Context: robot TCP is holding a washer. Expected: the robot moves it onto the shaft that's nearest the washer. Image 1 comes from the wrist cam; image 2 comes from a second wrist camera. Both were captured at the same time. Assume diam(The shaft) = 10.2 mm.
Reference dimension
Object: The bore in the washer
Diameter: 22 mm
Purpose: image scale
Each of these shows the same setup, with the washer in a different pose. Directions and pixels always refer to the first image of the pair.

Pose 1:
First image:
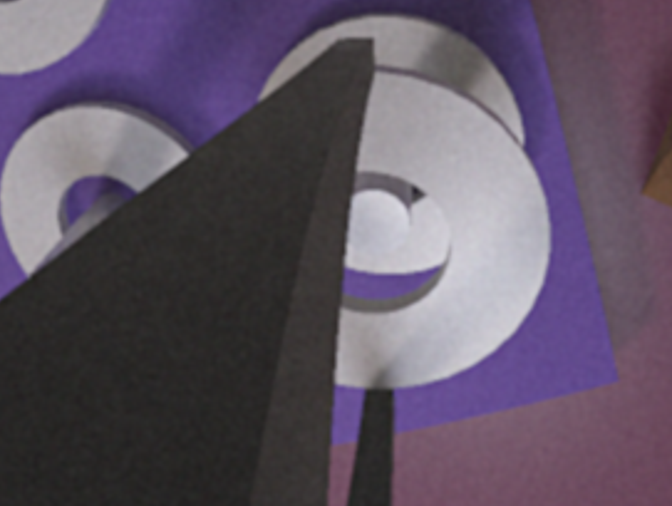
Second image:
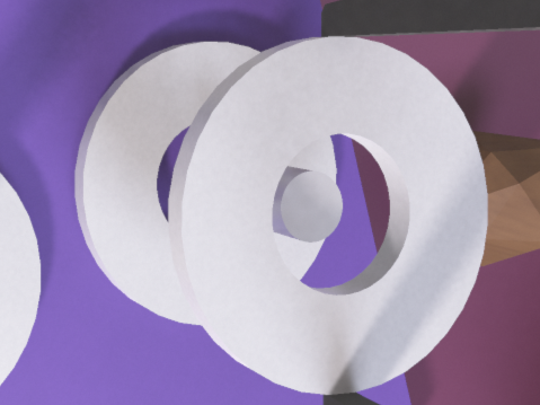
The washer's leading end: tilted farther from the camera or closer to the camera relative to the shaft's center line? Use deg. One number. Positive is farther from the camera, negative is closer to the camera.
0
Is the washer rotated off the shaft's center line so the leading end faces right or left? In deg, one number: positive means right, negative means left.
0
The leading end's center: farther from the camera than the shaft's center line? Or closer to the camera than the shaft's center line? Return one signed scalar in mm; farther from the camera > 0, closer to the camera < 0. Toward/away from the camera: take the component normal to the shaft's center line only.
0
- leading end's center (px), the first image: [372, 232]

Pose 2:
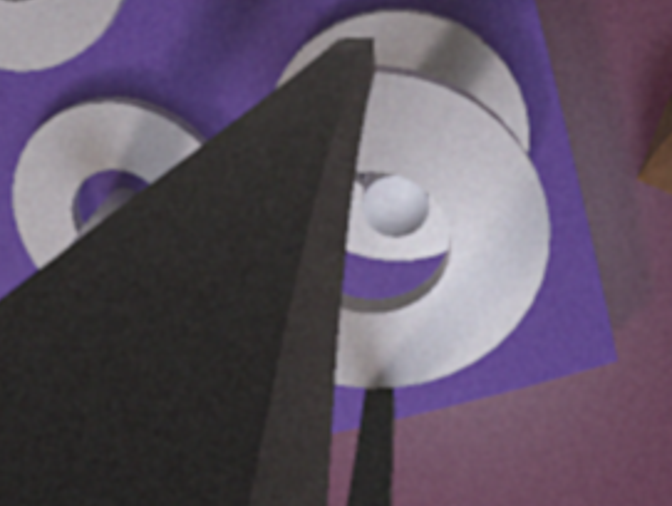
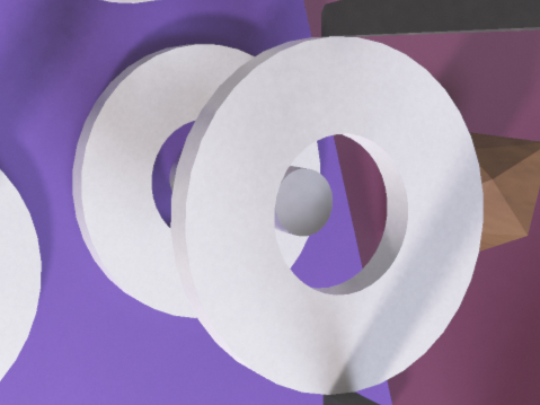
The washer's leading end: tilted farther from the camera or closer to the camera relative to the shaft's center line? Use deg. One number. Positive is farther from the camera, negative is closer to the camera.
0
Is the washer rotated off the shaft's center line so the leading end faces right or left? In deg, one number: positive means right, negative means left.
0
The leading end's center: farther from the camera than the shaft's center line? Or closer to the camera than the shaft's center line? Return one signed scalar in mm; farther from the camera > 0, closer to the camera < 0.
0
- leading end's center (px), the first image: [372, 232]

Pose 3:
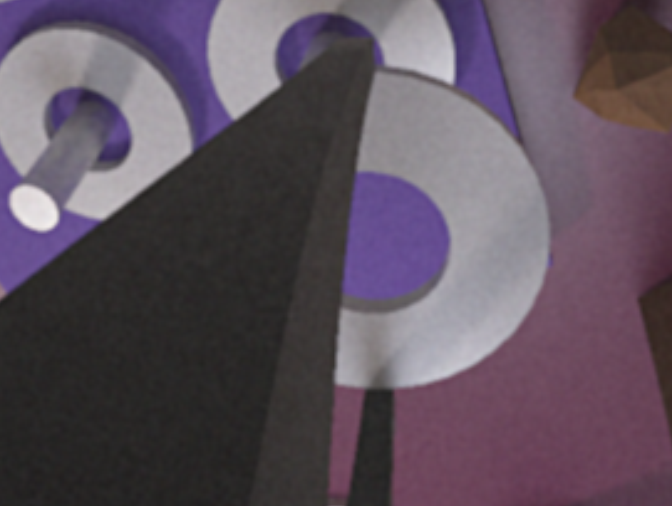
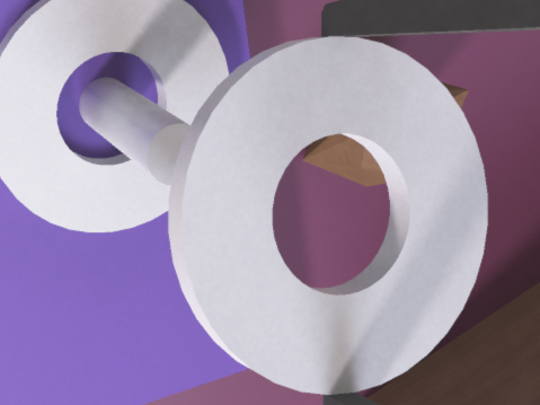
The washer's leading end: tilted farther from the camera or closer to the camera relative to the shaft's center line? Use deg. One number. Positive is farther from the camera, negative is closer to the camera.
12
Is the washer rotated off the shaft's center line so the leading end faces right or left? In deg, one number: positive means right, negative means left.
2
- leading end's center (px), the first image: [372, 232]

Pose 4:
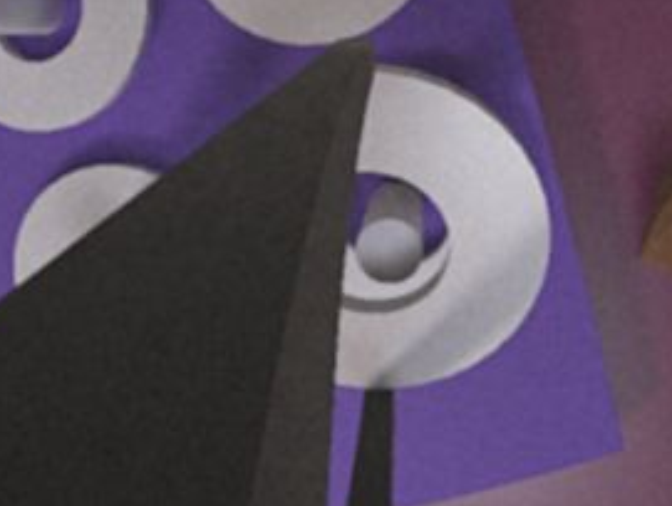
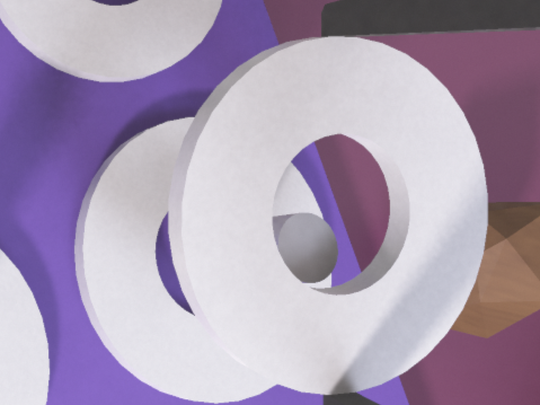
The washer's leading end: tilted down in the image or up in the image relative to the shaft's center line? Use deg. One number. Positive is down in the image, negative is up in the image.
-13
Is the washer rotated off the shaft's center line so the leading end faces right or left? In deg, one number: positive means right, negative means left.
1
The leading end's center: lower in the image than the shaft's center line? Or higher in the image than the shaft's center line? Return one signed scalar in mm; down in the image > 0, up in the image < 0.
-5
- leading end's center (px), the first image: [372, 232]

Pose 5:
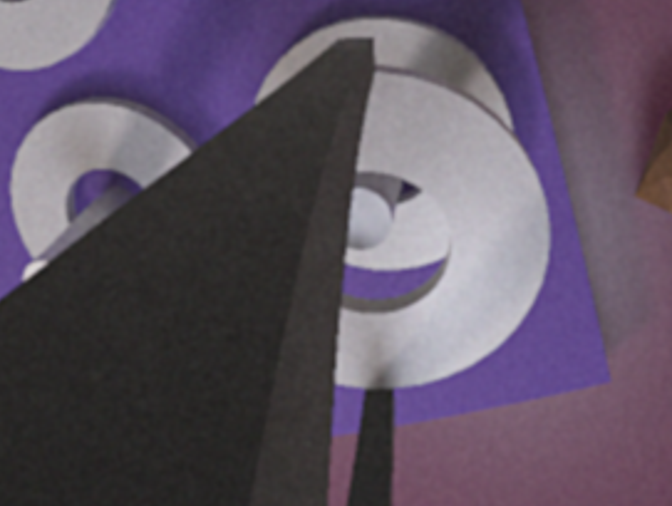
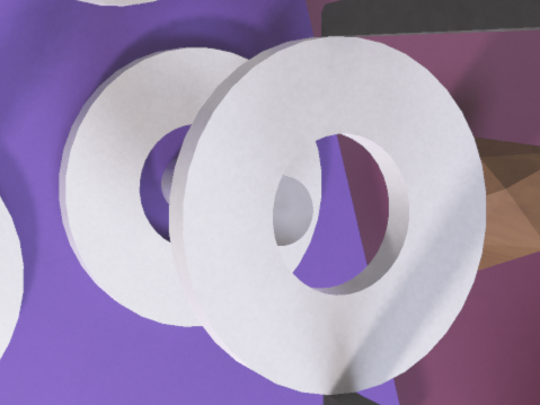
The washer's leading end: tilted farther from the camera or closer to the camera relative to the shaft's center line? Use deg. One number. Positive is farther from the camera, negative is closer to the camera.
1
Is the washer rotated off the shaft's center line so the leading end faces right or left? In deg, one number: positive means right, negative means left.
-3
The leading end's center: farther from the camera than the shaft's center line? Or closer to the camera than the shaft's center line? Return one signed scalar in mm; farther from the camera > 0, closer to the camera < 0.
-2
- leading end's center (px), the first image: [372, 232]
